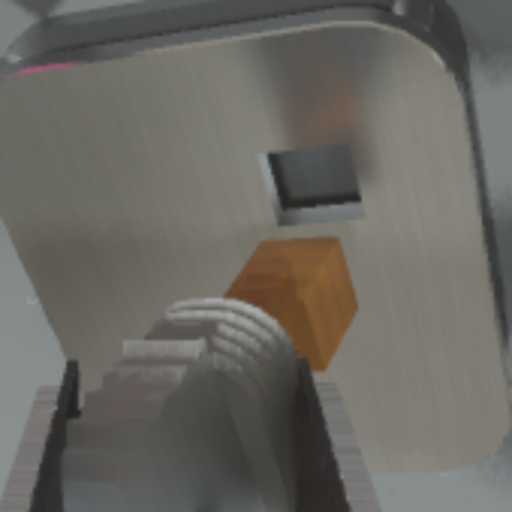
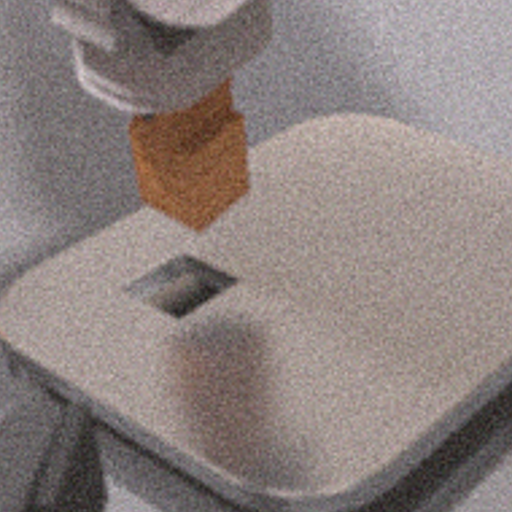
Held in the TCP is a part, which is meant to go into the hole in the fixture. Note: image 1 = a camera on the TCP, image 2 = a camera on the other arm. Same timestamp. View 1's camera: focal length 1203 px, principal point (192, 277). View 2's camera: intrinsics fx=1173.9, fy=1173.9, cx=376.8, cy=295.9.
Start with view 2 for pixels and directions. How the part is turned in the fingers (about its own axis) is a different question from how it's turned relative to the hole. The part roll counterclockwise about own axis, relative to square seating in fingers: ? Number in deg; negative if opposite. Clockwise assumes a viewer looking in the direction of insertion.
+19

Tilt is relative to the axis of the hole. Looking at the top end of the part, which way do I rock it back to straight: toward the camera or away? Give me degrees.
Away from the camera, 13°

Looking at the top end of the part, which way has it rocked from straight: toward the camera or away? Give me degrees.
Toward the camera, 13°

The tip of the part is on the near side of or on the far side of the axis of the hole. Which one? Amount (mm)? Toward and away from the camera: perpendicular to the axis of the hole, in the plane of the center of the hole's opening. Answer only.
Far side, 3.5 mm

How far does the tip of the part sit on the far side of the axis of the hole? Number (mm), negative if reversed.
+3.5
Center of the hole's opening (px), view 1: (312, 186)
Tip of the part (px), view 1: (311, 271)
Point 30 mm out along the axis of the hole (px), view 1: (279, 338)
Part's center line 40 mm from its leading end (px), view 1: (187, 476)
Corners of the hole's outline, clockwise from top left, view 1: (257, 154), (348, 143), (365, 218), (278, 226)
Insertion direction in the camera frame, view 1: [0.20, -0.64, 0.74]
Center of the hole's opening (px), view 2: (181, 284)
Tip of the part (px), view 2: (196, 198)
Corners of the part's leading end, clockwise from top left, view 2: (143, 203), (192, 164), (247, 193), (199, 234)
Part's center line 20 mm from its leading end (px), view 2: (181, 83)
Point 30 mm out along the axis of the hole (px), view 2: (151, 93)
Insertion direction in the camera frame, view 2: [0.03, 0.81, 0.58]
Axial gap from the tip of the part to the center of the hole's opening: 11.8 mm
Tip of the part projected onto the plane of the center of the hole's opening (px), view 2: (206, 268)
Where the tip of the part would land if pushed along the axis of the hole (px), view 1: (322, 216)
